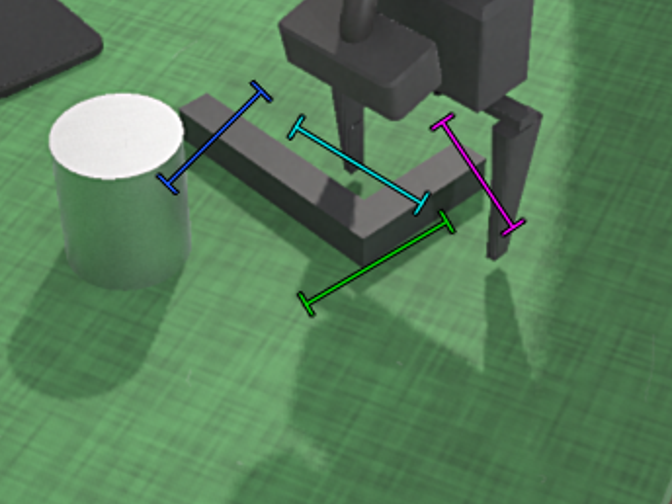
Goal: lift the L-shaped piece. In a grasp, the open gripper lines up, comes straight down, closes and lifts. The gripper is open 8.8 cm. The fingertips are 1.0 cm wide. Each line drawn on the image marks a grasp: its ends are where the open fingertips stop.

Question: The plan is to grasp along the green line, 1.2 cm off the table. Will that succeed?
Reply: No
